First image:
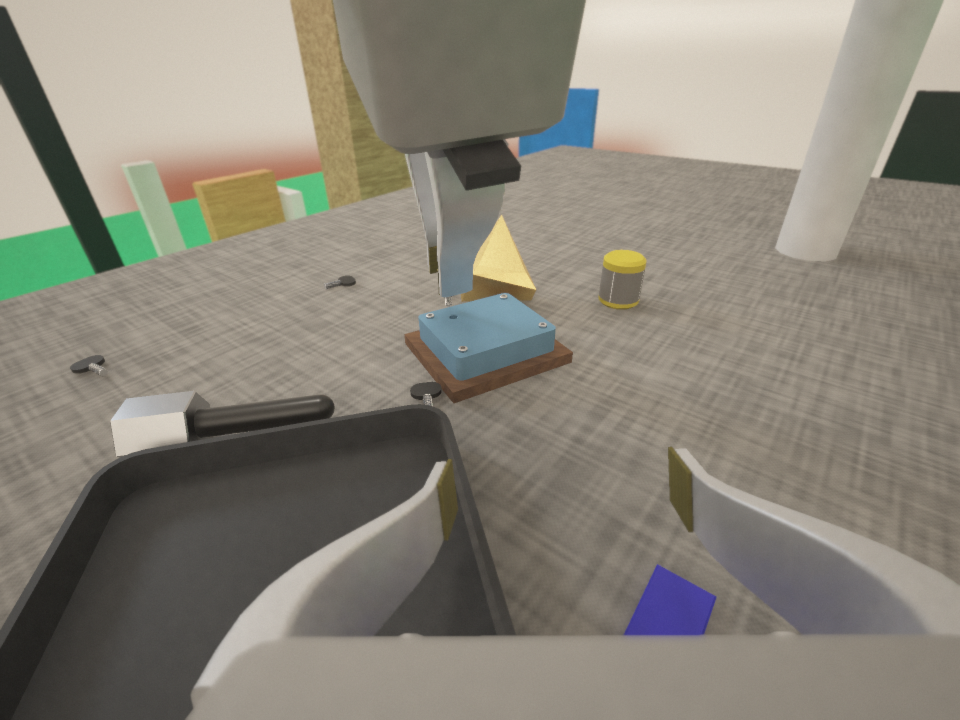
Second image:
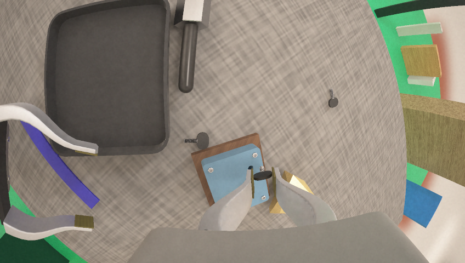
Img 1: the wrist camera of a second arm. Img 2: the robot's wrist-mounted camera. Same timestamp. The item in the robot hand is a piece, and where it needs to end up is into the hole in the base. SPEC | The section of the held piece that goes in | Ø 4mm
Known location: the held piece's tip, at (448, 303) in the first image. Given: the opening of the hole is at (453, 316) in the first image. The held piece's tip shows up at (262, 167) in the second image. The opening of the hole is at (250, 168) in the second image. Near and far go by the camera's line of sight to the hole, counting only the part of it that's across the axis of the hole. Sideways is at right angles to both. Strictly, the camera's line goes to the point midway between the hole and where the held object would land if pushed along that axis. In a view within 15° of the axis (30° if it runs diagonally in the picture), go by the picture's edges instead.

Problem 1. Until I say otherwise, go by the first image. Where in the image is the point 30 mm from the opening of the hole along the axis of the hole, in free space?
(450, 261)
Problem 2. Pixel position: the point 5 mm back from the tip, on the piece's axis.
(448, 297)
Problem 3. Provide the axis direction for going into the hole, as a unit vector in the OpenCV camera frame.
[0.01, 0.83, 0.55]
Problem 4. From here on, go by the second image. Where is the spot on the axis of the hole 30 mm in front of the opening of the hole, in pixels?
(266, 185)
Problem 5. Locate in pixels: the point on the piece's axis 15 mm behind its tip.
(262, 175)
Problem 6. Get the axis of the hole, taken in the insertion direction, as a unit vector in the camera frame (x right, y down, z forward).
[-0.26, -0.21, 0.94]
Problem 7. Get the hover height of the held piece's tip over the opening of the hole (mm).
3
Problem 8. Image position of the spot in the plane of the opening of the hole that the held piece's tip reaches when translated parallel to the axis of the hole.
(260, 166)
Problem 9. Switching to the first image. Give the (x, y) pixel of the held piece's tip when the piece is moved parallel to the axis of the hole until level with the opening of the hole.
(448, 309)
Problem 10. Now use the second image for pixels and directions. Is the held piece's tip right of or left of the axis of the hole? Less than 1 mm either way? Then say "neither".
right
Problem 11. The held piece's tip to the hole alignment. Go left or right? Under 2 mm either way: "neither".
left
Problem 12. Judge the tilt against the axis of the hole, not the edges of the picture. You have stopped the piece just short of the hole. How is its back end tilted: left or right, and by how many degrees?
Left, 15°
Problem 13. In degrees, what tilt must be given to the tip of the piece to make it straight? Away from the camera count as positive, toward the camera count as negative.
-16°
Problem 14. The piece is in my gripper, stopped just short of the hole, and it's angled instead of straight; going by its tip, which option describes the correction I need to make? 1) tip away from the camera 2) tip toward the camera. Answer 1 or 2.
2
